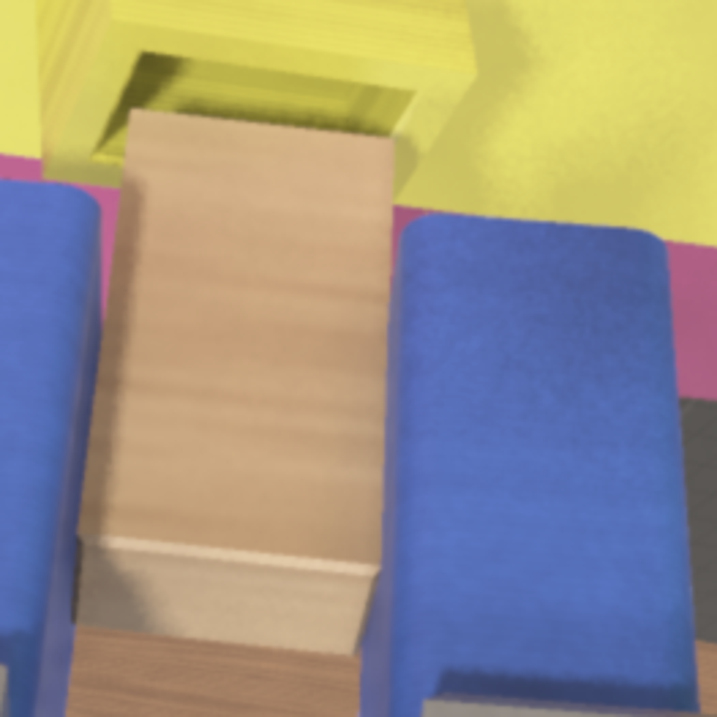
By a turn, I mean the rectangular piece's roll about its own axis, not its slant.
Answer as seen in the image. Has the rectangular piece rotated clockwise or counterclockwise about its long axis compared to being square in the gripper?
clockwise
